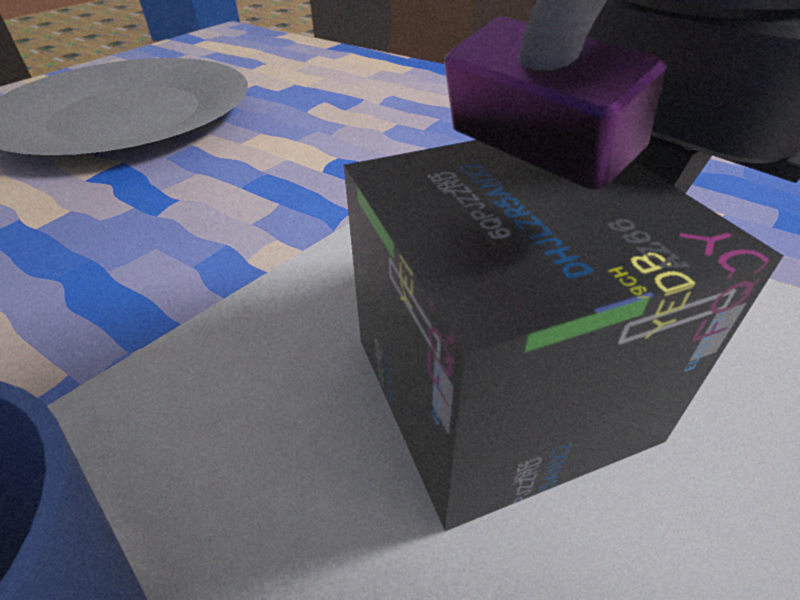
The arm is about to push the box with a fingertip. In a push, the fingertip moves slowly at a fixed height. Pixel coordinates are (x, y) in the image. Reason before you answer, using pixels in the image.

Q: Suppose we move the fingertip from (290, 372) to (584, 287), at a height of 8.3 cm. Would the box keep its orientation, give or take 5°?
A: Center of mass: (513, 310)
Looking along the push, its line passes 3.3 cm right of the center of mass.
Pushing on the right turns it counterclockwise.
Answer: No.
